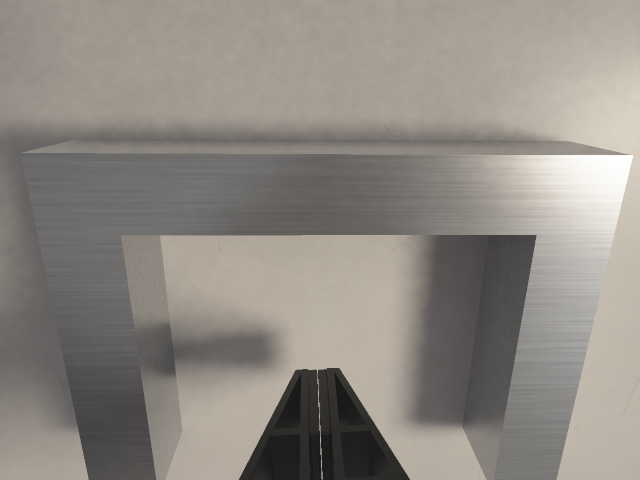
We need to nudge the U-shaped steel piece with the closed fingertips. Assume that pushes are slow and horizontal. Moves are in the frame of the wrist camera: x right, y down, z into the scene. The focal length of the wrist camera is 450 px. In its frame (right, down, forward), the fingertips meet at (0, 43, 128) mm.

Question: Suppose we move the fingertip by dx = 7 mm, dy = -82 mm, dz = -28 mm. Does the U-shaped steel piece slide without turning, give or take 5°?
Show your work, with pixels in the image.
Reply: The push goes from (318, 393) to (349, 67).
In the image, it goes mostly up.
The center of mass is at (328, 279). Projected to the push's height, it's at (329, 293).
The push's line passes through the center of mass.
Pushing up, through the center of mass, slides it with almost no turn.
Answer: Yes.
